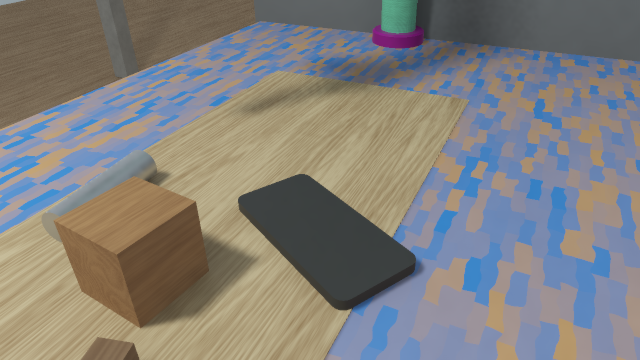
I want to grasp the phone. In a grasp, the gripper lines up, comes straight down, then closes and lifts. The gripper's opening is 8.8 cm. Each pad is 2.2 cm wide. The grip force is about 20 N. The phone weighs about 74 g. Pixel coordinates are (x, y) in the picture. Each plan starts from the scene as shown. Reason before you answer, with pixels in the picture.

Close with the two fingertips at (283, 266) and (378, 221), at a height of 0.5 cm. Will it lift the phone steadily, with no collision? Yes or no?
Way in: clear.
The fingers overlap it by 0.3 cm from their tips.
Width at the pads: 7.0 cm
Once gripped, the pads press on it head-on.
Weight: about 74 g
Center of mass: (318, 230), 2.0 cm horizontally from the middle of where it's gripped
The pads can hold that.
Answer: Yes

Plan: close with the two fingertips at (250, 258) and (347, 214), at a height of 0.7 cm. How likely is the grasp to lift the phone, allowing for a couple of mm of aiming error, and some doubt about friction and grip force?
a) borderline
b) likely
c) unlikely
Way in: a finger hits the phone at (357, 218).
Answer: c

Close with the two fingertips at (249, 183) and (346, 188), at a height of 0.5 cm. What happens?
Way in: clear.
The fingers overlap it by 0.4 cm from their tips.
They meet a corner or a slope.
That's too steep for friction to hold.
Answer: It slips out as the fingers close.
